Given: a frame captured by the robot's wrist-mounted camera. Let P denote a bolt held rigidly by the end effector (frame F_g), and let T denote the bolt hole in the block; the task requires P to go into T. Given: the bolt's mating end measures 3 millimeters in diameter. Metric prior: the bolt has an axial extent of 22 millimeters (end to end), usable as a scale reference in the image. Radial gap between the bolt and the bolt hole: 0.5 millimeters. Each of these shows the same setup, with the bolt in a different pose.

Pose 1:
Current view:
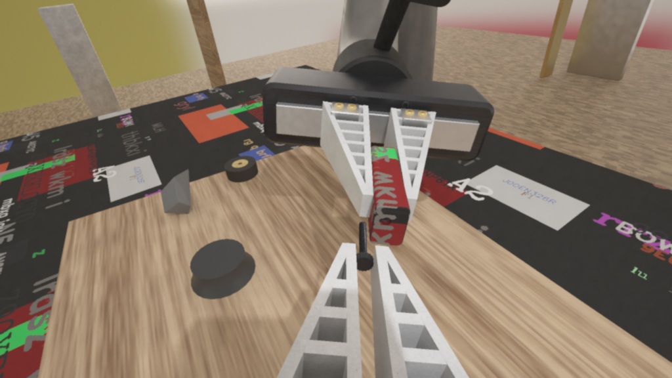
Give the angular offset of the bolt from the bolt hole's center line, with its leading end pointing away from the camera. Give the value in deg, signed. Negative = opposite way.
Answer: 0
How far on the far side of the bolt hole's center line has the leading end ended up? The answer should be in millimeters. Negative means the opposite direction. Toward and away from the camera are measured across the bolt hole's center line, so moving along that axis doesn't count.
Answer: -2
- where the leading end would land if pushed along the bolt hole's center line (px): (362, 218)

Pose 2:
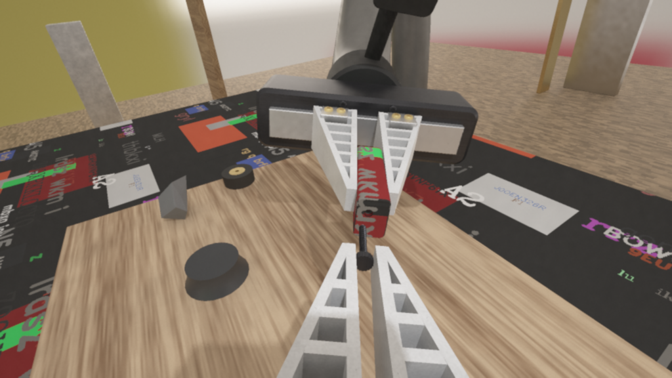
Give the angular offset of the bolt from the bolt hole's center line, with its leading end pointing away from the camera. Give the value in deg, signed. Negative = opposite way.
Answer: 3
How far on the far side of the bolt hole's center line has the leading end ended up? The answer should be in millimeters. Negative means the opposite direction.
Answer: -1
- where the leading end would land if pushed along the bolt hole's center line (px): (361, 212)

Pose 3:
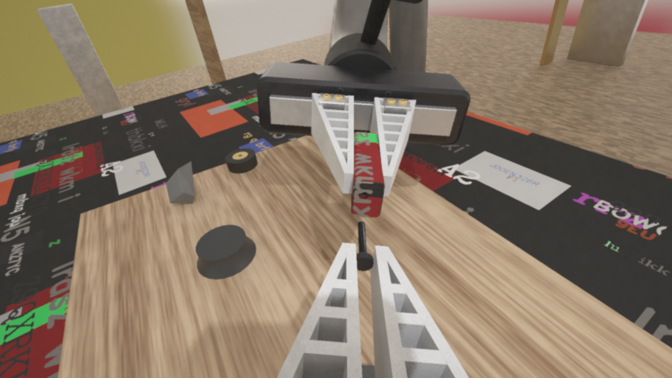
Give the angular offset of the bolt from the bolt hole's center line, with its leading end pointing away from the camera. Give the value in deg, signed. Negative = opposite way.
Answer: 0
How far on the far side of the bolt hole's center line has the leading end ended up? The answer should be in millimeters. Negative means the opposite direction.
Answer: -5
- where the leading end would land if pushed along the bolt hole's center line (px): (359, 187)

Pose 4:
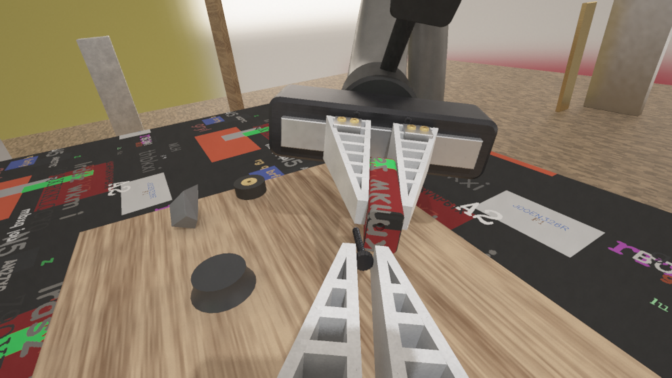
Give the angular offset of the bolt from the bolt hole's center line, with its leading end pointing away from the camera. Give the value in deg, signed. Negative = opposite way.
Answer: 4
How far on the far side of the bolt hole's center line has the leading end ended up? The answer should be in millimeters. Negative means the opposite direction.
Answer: 1
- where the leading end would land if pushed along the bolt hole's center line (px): (355, 228)

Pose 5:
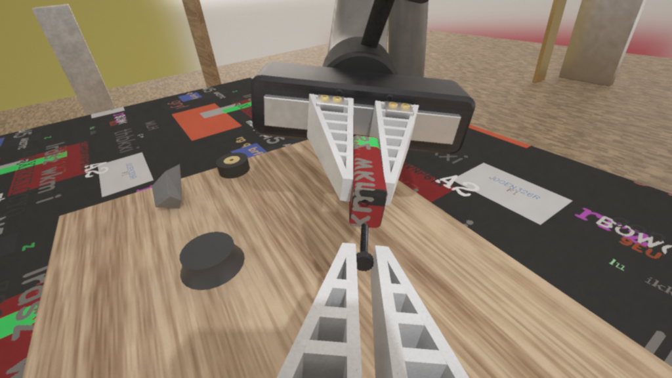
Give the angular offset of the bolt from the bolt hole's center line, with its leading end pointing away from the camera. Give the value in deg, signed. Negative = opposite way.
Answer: 2
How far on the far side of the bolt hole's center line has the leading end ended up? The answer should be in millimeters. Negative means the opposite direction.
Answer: 2
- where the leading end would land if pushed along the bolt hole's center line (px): (363, 208)

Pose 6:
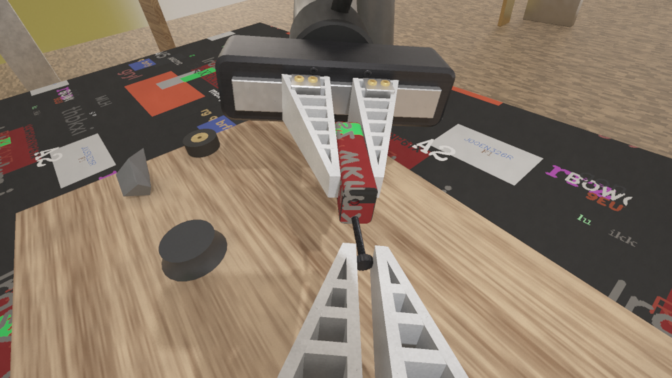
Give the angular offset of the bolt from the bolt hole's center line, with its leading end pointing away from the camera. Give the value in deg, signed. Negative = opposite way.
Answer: -5
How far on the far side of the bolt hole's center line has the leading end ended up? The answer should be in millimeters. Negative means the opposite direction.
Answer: 0
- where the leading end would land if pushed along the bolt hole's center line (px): (352, 202)

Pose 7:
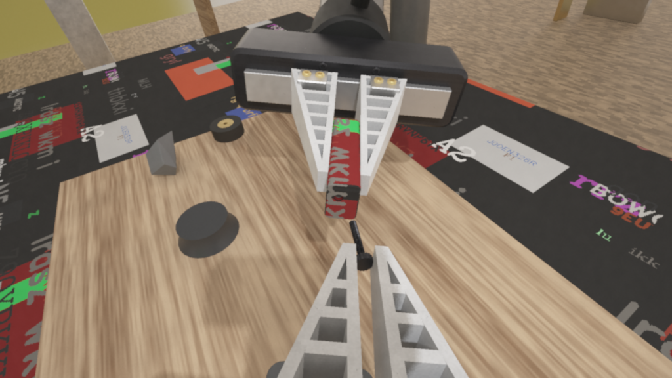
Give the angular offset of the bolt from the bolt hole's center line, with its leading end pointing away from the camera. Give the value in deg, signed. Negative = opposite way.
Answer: 5
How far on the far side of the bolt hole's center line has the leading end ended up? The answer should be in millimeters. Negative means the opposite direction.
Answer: 1
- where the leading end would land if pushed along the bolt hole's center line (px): (352, 199)

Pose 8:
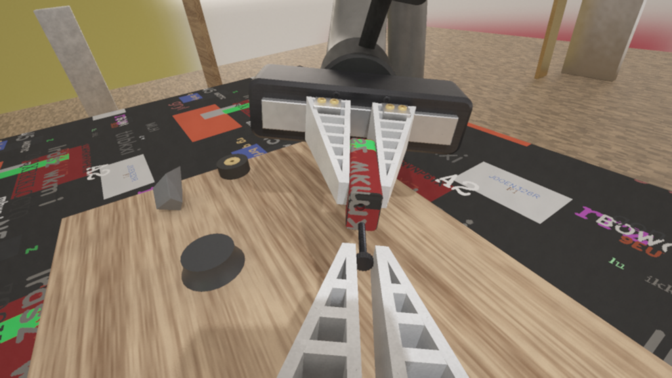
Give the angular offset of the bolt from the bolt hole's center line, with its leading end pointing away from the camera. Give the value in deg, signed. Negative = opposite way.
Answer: 0
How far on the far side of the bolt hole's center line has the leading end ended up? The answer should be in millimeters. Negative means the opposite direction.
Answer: 0
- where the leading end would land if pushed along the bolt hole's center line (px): (360, 207)
